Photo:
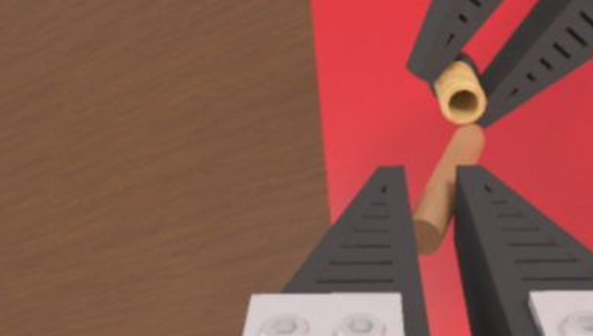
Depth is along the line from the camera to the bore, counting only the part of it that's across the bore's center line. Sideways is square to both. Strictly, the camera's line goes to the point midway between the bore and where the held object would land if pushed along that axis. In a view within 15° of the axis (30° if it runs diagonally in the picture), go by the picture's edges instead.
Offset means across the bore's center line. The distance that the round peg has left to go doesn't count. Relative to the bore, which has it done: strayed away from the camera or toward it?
away

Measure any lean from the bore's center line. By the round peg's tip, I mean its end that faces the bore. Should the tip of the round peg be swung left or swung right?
It should be swung left.

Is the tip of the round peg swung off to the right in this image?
Yes.

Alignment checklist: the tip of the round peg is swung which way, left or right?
right
